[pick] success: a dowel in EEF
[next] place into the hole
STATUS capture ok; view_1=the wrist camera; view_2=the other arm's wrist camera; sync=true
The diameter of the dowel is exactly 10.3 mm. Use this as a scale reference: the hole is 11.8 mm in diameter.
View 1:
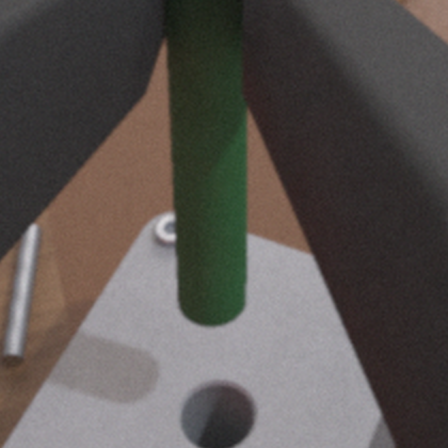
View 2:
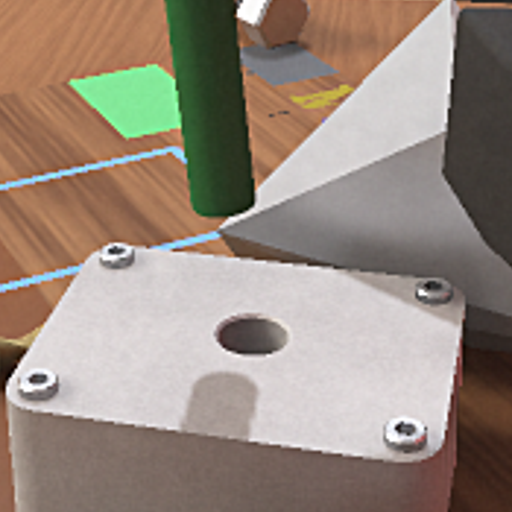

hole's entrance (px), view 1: (217, 415)
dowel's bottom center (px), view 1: (212, 299)
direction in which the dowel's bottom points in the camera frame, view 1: [-0.04, 0.80, 0.59]
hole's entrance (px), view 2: (253, 334)
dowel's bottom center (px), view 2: (223, 202)
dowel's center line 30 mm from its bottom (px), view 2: (202, 24)
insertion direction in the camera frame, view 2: [0.03, 0.91, 0.41]
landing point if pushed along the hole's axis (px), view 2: (225, 337)
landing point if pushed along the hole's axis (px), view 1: (217, 389)
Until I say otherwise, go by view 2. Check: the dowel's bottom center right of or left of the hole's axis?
left
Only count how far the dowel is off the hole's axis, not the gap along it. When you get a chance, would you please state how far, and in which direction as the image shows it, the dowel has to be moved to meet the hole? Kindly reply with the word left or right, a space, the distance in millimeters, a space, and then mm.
right 5 mm
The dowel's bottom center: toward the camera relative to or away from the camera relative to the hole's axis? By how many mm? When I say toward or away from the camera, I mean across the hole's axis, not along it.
toward, 1 mm
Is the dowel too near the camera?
Yes
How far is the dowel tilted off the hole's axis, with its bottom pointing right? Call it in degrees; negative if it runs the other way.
+5
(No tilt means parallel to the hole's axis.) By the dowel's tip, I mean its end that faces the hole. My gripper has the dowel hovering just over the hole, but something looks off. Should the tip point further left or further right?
Further left.
